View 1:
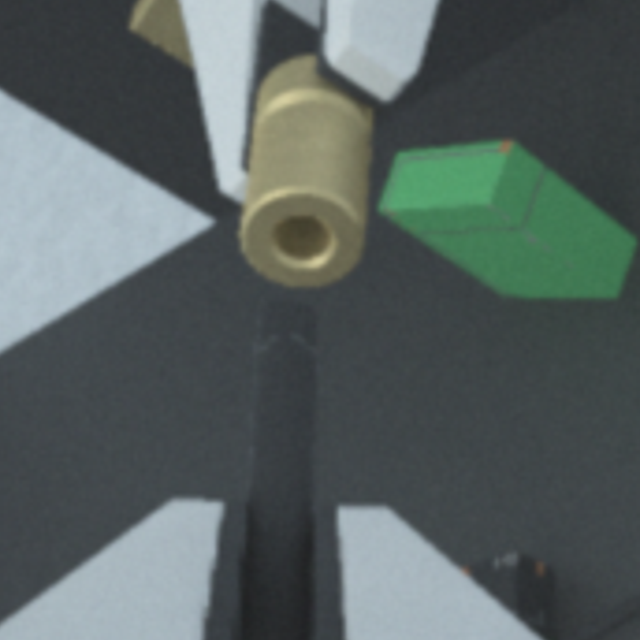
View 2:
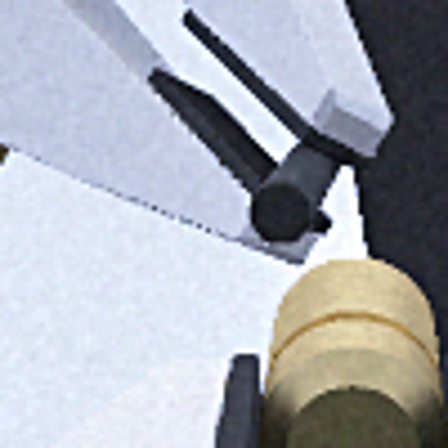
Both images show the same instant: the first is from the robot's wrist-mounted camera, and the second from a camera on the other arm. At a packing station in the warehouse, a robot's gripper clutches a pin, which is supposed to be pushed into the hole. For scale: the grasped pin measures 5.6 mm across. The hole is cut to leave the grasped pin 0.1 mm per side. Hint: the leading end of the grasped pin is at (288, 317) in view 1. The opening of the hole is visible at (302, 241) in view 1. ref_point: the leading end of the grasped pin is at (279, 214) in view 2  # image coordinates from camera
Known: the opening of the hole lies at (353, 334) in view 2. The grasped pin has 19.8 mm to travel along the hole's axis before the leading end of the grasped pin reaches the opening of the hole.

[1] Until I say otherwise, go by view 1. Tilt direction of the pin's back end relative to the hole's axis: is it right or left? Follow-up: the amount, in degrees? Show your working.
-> Tip at (288, 317)
30 mm back along its center line: (276, 604)
If it were straight, that would be at (262, 582)
The difference has a component of 15.9 px right
At about 12.42 px/mm, that's 15.9 / 12.42 = 1.3 mm
Its back end leans asin(1.3 / 30) = 2° that way, so its tip points left
Answer: 2 degrees right
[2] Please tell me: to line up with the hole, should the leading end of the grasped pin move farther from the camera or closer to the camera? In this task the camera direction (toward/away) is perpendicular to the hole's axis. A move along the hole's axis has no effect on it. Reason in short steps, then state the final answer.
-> View 1: tip at (288, 317), hole at (302, 241)
View 2: tip at (279, 214), hole at (353, 334)
Let g be the gap along the axis, d the offset away from view 1's camera, and s the offset to the right in view 1
s ≈ -0.7 mm
In view 1 it looks 6.7 mm out along the axis: 0.64 g + 0.76 d = 6.7
In view 2 it looks -6.5 mm across the axis (right is positive): 0.87 d - 0.5 s = -6.5
Solving: g = 19.8 mm, d = -7.9 mm
Answer: Farther
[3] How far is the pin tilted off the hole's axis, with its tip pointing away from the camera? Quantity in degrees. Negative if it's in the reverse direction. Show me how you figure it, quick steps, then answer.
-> If it were straight, the pin would be seen about 43° from end-on
It's seen about 49° from end-on
Its back end leans 49 - 43 = 6° farther from the camera, so its tip points closer to the camera
Answer: -6
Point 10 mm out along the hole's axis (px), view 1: (296, 309)
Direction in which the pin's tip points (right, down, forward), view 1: [0.04, -0.90, 0.44]
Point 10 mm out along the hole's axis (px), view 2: (353, 297)
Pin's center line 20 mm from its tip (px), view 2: (302, 181)
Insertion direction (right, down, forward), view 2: [-0.01, 0.45, -0.89]
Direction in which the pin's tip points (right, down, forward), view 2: [-0.08, 0.36, -0.93]
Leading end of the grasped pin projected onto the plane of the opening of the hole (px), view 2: (269, 278)
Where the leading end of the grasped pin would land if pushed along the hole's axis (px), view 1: (301, 176)
